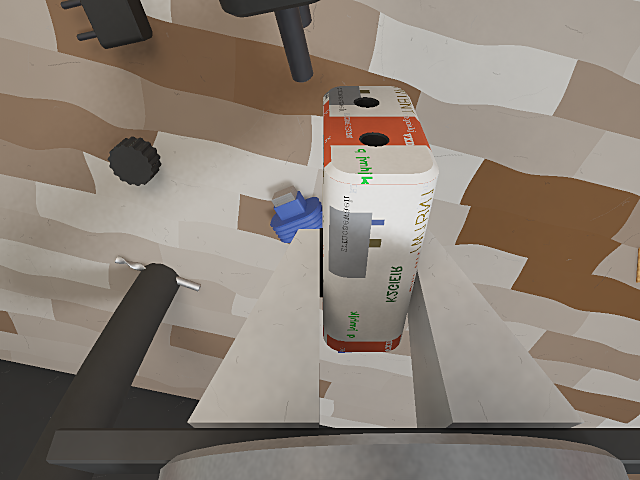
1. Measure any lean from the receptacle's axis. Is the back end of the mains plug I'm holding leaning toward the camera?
Yes.

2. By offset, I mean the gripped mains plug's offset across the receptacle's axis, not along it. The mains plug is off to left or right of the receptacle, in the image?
Left

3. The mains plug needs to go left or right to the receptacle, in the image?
Right

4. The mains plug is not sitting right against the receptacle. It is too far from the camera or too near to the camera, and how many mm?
Too far from the camera, by 3.9 mm.

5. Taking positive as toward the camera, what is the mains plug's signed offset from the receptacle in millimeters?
-3.9 mm

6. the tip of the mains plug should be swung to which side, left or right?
left
